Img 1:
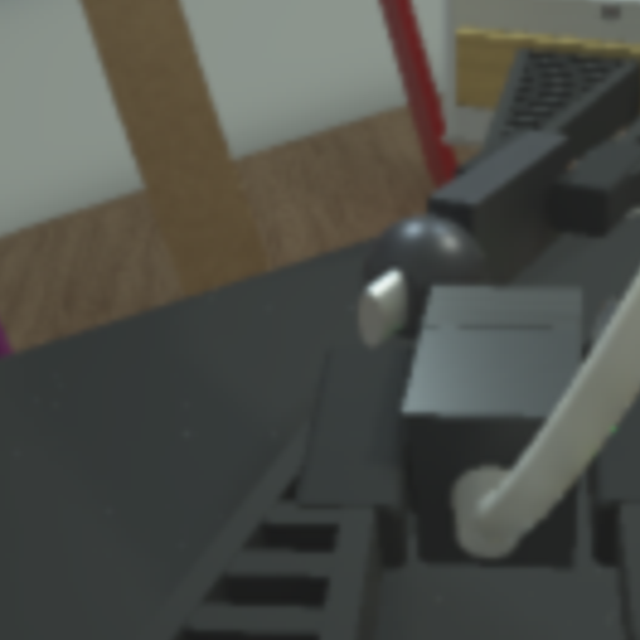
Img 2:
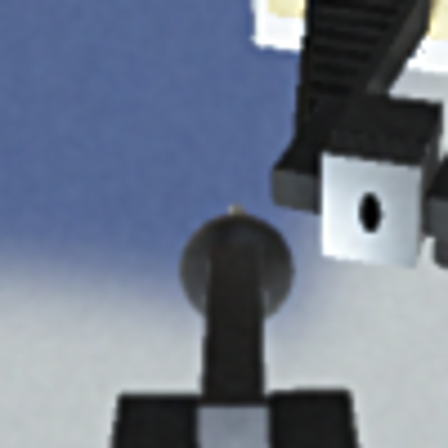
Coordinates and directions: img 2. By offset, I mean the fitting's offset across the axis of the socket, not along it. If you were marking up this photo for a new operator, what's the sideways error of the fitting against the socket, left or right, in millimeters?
Left, 20.1 mm
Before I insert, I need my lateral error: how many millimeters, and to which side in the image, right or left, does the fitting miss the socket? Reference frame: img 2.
20.1 mm, left
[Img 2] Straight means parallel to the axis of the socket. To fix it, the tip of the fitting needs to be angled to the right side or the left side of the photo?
It needs to be angled to the right side.
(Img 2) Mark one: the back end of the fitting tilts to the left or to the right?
right
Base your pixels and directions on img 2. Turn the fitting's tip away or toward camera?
toward
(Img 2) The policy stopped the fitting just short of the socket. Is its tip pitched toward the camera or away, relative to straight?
Its tip is pitched away from the camera.
